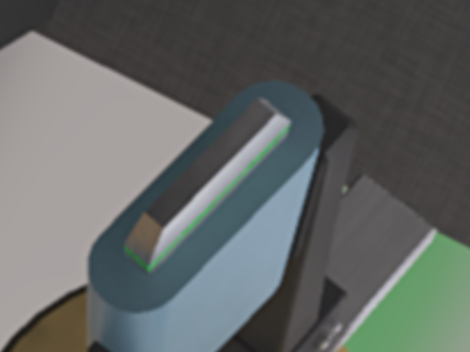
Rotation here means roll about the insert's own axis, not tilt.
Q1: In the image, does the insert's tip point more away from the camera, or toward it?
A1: toward

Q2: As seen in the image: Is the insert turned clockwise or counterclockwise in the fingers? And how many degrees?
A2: clockwise, 3.0°

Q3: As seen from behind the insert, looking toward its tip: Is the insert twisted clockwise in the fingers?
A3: no
